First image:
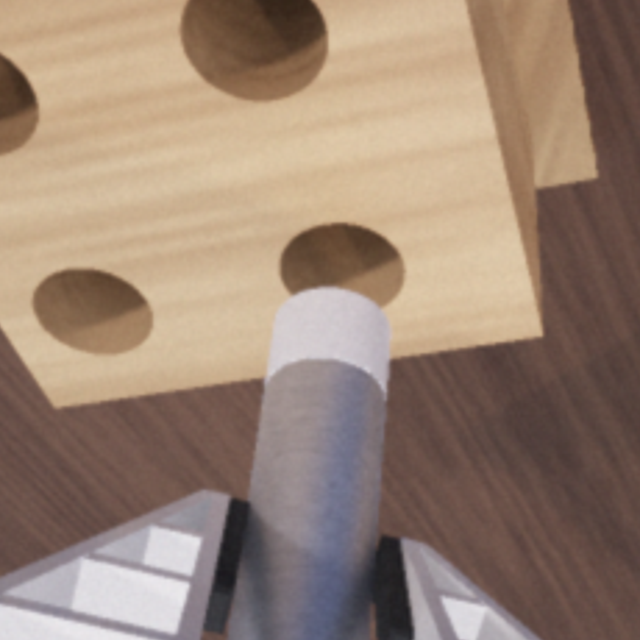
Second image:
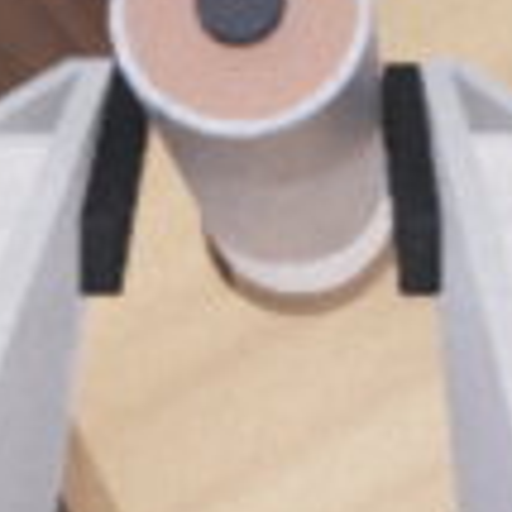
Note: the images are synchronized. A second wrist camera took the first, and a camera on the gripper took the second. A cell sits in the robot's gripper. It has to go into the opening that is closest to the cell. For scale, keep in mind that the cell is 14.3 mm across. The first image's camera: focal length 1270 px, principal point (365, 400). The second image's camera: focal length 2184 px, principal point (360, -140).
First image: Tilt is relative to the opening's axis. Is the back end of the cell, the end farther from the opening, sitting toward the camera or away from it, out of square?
Away from it
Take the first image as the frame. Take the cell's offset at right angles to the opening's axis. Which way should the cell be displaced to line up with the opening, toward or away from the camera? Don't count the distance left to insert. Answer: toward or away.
away
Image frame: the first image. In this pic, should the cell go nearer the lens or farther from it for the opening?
Farther
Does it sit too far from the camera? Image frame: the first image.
No.
